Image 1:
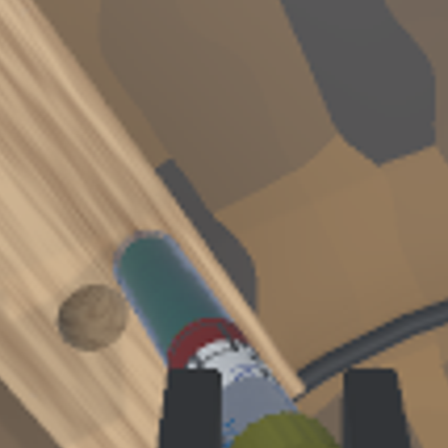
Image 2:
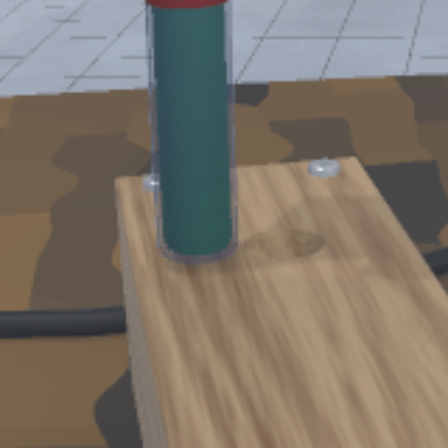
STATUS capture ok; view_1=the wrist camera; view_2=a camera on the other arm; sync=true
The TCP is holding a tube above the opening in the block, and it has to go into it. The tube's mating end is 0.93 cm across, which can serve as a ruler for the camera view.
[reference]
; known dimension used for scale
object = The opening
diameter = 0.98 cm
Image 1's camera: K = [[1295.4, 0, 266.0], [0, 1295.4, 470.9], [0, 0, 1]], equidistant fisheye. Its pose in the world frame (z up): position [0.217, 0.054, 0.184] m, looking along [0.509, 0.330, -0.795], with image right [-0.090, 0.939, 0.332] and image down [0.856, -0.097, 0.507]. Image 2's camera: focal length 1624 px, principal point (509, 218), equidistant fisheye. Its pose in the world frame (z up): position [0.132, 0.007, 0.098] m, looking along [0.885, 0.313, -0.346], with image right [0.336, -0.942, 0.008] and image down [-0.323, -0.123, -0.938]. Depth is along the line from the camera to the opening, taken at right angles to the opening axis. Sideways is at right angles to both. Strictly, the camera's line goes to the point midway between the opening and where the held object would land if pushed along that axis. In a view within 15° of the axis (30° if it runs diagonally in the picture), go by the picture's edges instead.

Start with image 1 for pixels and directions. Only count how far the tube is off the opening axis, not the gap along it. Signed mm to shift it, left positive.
10 mm
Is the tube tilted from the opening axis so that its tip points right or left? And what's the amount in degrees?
1° right
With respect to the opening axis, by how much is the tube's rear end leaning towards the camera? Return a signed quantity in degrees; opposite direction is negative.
+1
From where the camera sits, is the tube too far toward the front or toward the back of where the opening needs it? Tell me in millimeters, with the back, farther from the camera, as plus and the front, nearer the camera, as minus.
-4 mm
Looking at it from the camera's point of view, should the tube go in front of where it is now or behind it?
behind
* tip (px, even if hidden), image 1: (145, 260)
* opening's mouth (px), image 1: (92, 318)
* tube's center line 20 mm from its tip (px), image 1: (185, 322)
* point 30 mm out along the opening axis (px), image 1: (150, 425)
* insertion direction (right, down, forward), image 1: [-0.33, -0.51, 0.80]
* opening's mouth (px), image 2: (283, 244)
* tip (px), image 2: (198, 250)
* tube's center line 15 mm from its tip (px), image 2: (192, 123)
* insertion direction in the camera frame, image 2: [-0.01, 0.94, 0.35]
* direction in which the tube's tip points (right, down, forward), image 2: [-0.02, 0.93, 0.36]
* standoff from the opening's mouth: 0.001 m
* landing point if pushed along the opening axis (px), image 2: (199, 261)
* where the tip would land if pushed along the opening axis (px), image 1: (142, 256)
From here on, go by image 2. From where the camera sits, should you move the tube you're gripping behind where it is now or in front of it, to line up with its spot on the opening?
Behind
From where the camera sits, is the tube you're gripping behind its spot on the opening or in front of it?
In front
